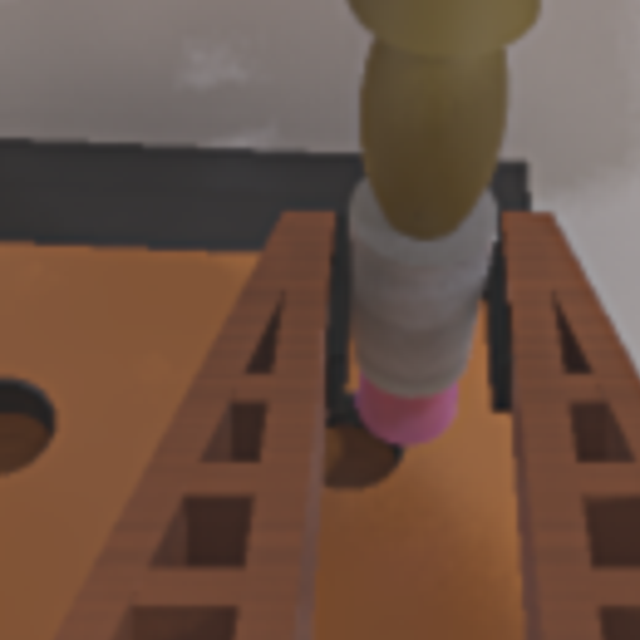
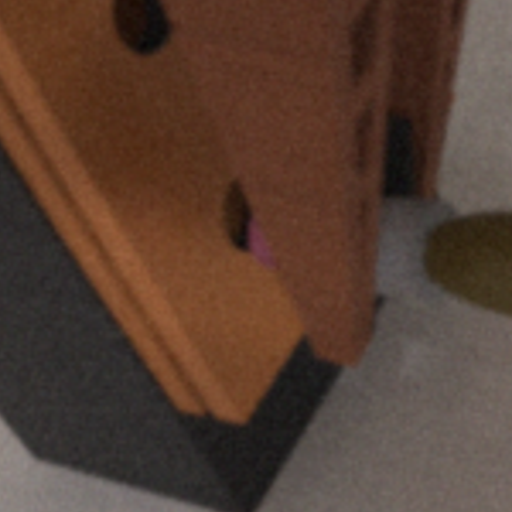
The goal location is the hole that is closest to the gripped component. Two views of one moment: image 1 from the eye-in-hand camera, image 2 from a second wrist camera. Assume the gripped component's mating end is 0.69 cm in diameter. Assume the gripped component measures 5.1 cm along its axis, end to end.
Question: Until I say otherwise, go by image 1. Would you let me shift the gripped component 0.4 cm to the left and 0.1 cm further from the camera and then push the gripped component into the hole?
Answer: No. Tilt the gripped component's rear end 3 degrees nearer to the camera, pivoting on its leading end. Then make that move, and slide it straight in.
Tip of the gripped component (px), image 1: (406, 406)
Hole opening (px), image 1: (347, 439)
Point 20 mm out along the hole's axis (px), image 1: (360, 249)
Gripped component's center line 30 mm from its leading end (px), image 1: (436, 77)
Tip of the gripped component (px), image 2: (269, 231)
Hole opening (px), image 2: (249, 211)
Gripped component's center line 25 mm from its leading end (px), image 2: (501, 261)
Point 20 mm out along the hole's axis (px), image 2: (415, 223)
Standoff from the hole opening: 0.6 cm
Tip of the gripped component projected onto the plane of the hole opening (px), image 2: (224, 227)
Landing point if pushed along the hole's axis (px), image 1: (401, 458)
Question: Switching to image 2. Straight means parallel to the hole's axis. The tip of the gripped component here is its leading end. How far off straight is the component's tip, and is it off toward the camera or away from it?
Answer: 2°, toward the camera
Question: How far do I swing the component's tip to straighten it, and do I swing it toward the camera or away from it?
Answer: 2°, away from the camera
